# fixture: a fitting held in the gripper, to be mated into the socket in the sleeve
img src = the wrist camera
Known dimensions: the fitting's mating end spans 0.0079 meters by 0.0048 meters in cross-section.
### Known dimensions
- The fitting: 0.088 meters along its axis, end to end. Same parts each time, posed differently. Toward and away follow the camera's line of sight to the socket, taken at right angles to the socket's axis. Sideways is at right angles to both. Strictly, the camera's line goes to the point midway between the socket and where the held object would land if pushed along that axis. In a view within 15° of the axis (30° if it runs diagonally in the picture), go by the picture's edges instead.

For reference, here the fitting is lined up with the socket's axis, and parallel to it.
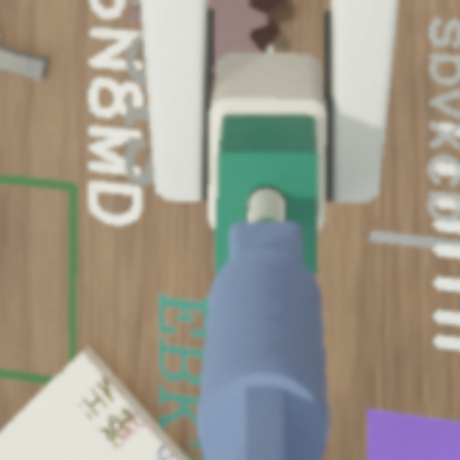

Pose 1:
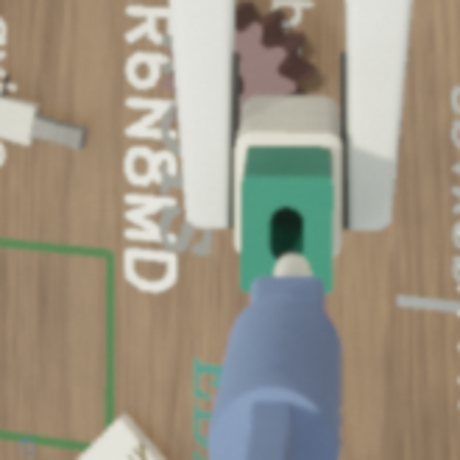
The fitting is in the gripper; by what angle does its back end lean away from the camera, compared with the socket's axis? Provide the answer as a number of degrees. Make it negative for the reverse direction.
-4
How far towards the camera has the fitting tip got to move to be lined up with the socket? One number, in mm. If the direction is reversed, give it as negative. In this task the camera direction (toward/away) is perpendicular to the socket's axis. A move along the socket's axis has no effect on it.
-0.8
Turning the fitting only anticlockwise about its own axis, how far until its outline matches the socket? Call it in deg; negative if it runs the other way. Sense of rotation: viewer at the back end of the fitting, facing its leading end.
-1

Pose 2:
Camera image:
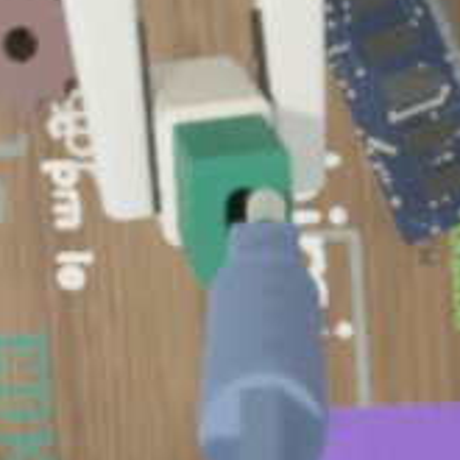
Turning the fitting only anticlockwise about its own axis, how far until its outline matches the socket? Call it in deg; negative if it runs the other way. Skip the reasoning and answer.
0

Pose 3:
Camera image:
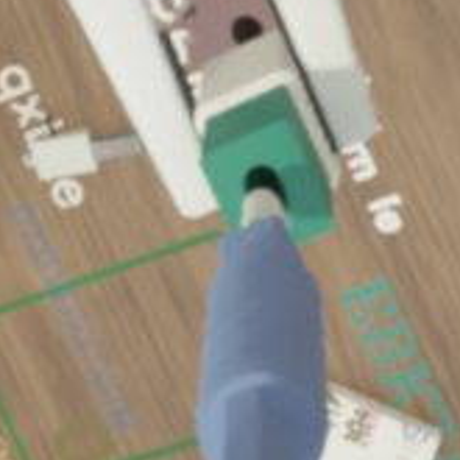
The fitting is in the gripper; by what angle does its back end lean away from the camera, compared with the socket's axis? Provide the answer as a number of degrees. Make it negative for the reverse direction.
0
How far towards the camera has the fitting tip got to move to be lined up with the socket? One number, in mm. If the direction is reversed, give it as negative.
+0.1
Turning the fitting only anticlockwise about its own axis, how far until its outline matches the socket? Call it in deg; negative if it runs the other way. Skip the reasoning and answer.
0

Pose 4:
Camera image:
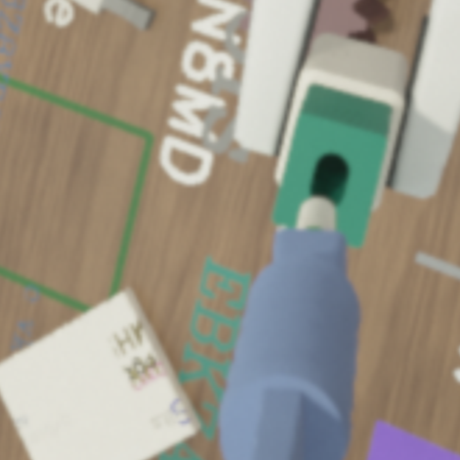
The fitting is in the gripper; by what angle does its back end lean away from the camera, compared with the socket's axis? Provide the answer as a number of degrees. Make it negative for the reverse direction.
0
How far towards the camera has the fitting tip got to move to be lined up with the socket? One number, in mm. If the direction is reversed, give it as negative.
-0.1
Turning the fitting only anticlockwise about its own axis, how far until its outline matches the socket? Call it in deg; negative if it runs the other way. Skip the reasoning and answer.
-13

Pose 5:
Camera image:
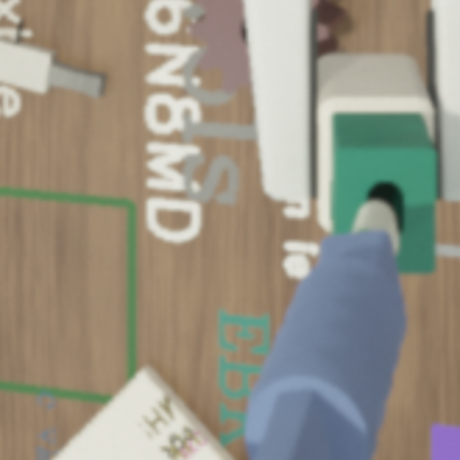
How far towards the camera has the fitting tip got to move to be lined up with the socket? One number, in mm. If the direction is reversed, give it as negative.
+1.1
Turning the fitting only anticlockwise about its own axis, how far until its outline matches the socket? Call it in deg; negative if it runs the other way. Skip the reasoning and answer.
-12

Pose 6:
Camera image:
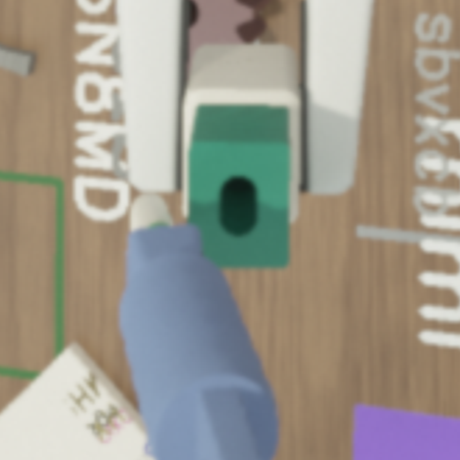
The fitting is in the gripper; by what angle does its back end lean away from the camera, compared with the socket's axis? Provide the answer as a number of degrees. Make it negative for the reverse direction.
-2
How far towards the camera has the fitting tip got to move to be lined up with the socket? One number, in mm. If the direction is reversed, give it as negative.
+3.4
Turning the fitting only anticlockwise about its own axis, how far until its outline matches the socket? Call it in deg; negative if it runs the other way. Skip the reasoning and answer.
0

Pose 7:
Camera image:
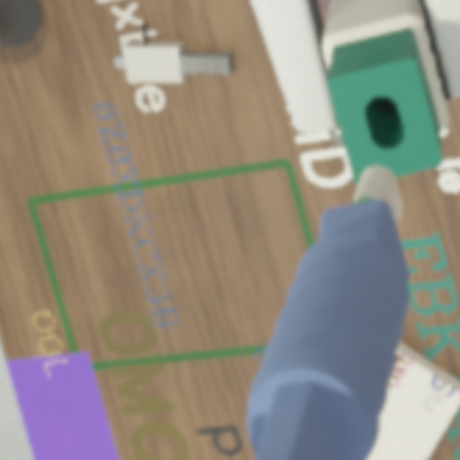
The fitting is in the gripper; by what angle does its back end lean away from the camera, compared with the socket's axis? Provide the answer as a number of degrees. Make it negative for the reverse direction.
+2
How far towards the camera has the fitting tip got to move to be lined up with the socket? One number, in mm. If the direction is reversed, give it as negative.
+0.1
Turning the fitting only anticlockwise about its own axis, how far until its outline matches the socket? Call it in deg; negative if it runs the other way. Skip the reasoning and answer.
0
